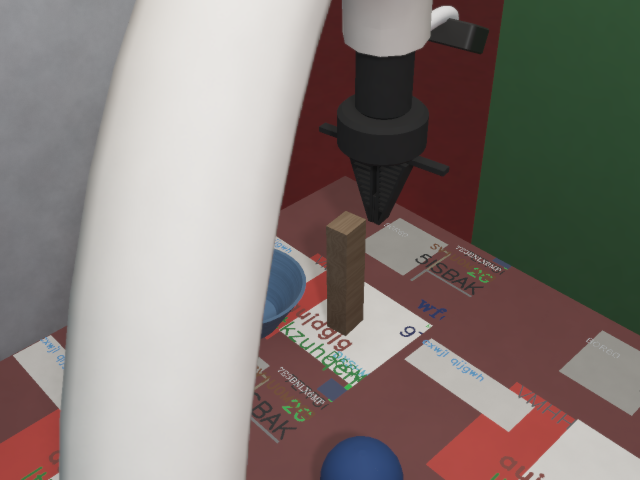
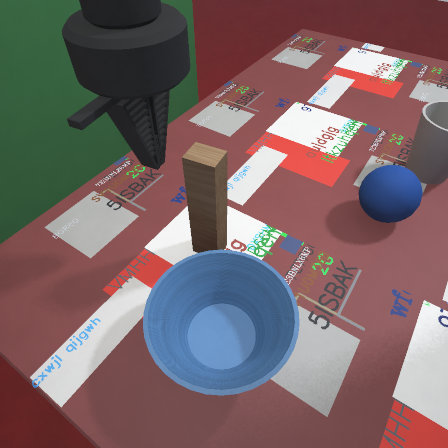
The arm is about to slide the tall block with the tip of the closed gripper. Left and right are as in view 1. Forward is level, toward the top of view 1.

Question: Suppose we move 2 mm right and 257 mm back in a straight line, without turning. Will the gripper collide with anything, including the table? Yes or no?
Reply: Yes
